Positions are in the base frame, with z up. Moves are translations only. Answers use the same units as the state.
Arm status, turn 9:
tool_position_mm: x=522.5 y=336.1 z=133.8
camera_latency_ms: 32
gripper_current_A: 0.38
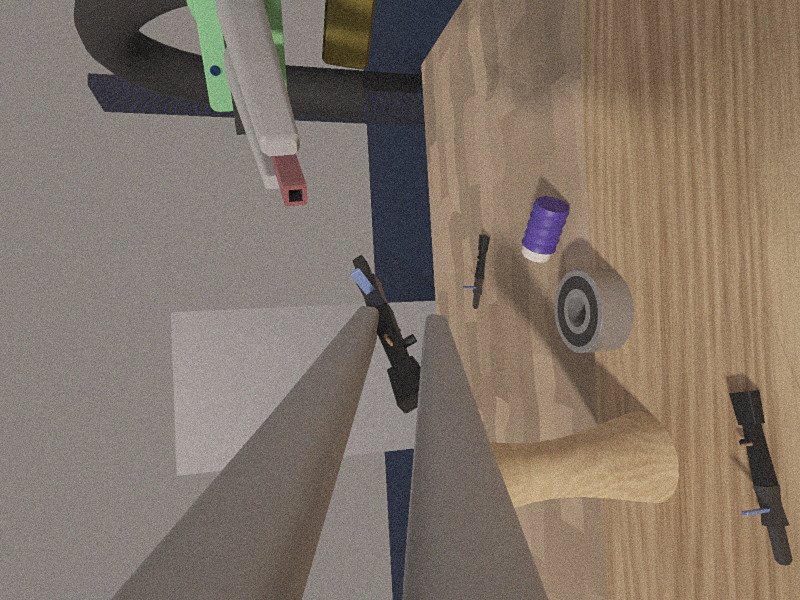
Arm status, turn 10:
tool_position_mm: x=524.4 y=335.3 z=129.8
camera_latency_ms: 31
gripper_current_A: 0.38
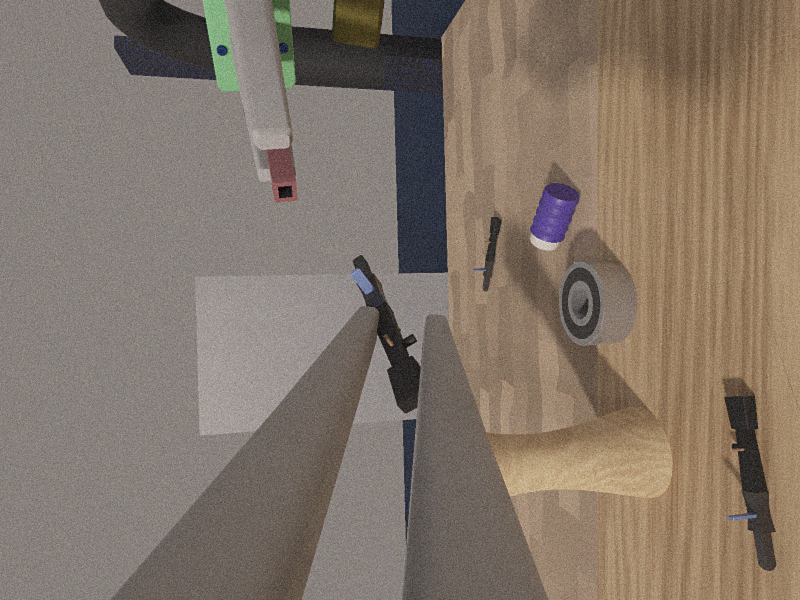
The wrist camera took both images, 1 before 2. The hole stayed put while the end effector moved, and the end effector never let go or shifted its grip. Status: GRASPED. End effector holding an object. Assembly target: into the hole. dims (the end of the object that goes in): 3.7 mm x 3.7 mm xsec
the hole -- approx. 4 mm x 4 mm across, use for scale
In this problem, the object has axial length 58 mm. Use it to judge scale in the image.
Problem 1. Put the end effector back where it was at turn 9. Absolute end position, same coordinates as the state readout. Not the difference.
x=522.5 y=336.1 z=133.8
